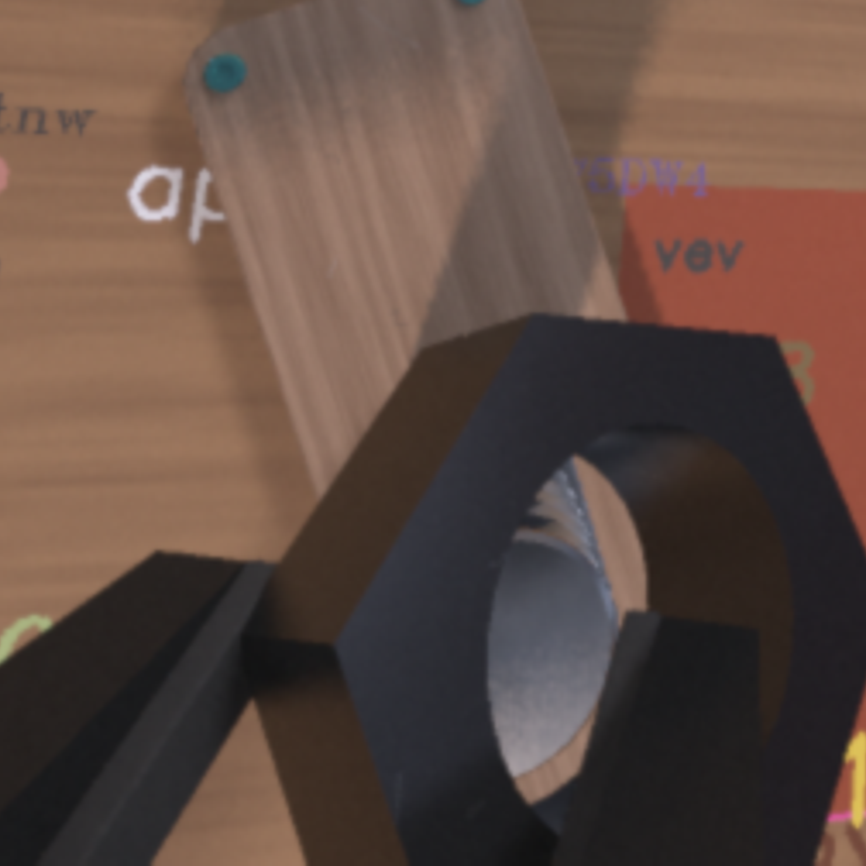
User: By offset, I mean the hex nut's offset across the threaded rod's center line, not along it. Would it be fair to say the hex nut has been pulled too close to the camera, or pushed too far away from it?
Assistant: pulled
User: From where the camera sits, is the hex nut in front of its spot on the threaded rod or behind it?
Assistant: in front
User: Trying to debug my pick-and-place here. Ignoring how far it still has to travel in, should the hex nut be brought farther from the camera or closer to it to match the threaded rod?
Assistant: Farther
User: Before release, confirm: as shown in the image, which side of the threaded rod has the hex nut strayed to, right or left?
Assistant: Right
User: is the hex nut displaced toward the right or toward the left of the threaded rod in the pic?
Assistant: toward the right
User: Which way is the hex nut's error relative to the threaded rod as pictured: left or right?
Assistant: Right
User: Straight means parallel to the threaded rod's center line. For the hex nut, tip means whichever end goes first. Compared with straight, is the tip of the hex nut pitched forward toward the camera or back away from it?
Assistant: The tip is pitched back away from the camera.
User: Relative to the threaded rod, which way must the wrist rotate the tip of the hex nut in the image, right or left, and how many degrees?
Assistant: Right, 25 degrees
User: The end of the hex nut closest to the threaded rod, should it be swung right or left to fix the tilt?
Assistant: It should be swung right.
